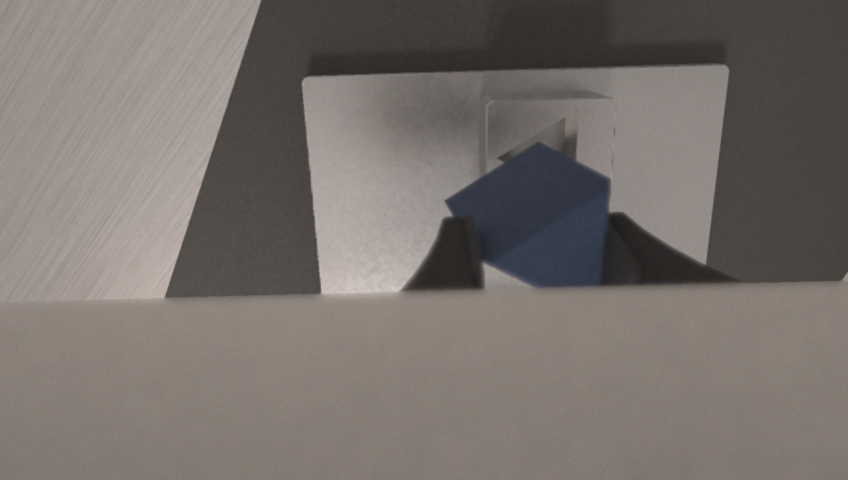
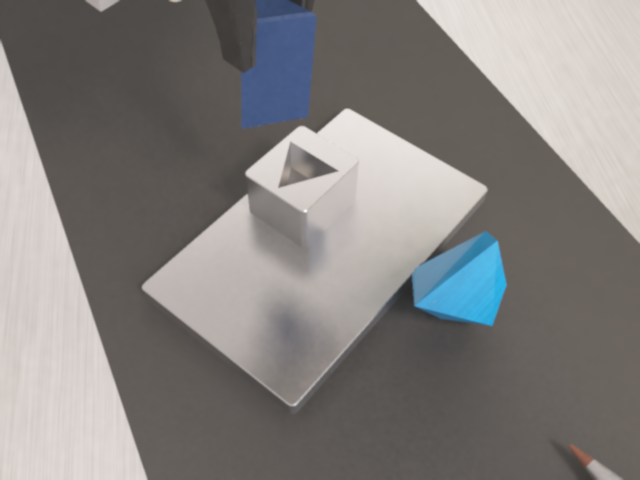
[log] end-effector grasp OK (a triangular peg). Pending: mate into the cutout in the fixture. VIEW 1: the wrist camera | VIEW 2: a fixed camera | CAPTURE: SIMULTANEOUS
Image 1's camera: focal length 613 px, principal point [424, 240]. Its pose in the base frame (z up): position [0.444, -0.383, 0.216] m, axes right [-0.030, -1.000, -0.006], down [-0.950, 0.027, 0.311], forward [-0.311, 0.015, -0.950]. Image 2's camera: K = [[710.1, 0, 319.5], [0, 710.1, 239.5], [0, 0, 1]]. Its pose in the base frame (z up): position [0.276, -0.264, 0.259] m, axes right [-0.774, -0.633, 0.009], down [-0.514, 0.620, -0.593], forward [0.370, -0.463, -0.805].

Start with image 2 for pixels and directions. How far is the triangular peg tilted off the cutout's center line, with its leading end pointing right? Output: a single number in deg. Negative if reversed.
-4
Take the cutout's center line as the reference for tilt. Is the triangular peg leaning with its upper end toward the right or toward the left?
Its upper end is leaning toward the right.
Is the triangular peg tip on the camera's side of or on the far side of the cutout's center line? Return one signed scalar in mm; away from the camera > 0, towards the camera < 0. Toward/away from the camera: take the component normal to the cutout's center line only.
-14.0
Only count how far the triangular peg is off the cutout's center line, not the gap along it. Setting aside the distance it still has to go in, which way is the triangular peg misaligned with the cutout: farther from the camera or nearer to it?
Nearer
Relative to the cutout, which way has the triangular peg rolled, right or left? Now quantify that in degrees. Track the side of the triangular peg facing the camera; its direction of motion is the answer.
0°
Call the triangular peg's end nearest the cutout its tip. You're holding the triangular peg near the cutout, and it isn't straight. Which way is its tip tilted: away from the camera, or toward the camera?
toward
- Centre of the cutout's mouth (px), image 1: [549, 156]
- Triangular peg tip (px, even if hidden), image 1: [505, 196]
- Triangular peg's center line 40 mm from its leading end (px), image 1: [560, 251]
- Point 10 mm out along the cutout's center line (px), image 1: [556, 163]
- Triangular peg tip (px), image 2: [268, 112]
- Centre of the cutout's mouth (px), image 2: [302, 166]
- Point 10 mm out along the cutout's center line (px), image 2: [302, 150]
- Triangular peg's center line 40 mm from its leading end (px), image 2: [271, 13]
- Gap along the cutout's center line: 44.9 mm
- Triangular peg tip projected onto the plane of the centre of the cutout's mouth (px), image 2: [274, 192]
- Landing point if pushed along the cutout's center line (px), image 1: [487, 159]
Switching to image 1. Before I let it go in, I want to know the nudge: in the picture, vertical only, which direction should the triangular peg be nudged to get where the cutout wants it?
Up
